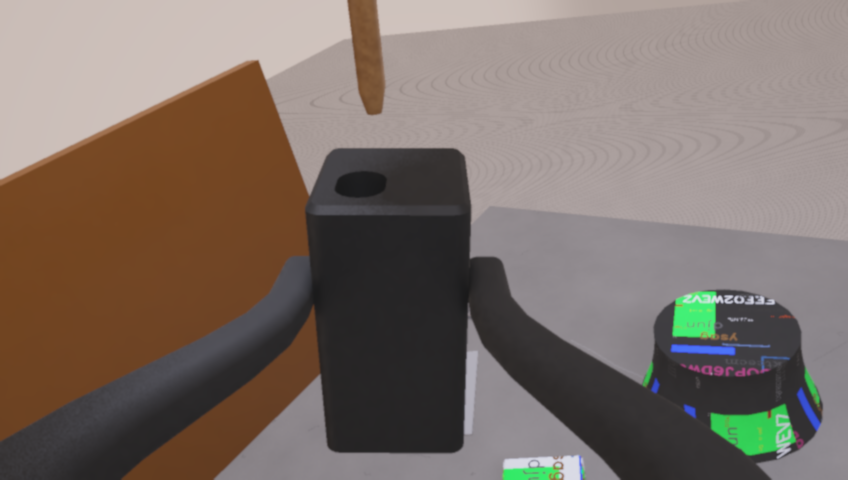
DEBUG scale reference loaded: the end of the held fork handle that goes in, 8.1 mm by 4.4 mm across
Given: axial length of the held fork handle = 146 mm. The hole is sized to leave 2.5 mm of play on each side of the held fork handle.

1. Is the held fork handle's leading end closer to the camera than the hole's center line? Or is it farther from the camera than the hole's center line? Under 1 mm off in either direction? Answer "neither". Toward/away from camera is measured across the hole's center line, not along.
Closer
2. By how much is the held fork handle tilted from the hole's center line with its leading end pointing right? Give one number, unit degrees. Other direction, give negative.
4
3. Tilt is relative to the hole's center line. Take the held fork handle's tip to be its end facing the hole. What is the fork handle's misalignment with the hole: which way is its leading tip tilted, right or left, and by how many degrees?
Right, 4 degrees
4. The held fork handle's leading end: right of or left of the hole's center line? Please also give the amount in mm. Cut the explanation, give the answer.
3.1 mm right
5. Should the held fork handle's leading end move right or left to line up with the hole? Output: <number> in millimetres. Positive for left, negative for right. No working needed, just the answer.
3.1
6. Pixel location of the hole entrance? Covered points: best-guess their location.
[361, 183]
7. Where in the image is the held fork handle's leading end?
[374, 111]
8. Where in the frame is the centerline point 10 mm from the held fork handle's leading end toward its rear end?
[368, 52]
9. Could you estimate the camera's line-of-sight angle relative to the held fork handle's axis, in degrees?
74
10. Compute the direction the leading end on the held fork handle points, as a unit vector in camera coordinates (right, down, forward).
[0.08, 0.88, 0.46]
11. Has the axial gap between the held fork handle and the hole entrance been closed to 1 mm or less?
No
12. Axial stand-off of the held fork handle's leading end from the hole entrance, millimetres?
14.8 mm
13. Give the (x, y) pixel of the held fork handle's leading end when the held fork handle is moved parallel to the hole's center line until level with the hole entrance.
[377, 189]
